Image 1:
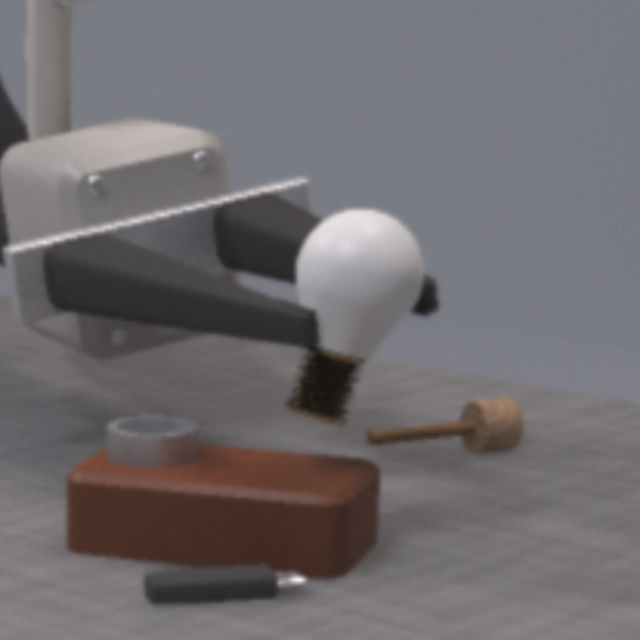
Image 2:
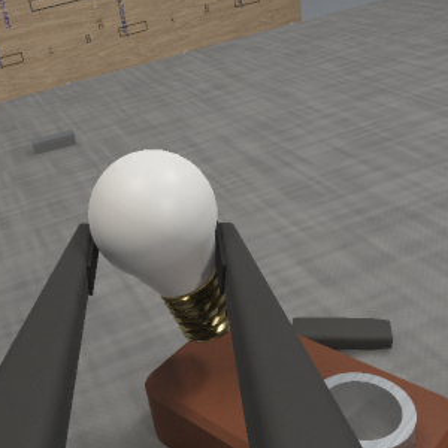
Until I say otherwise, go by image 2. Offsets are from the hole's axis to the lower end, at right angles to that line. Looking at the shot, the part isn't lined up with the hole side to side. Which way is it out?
Left

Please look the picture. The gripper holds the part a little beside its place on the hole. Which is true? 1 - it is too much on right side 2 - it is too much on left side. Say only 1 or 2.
2

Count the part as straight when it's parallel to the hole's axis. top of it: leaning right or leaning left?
left

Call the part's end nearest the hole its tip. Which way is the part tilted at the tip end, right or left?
Right

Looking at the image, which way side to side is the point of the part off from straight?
Right

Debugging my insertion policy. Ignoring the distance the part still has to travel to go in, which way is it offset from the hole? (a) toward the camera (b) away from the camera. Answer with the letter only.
b

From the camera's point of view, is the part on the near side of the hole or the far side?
The far side.
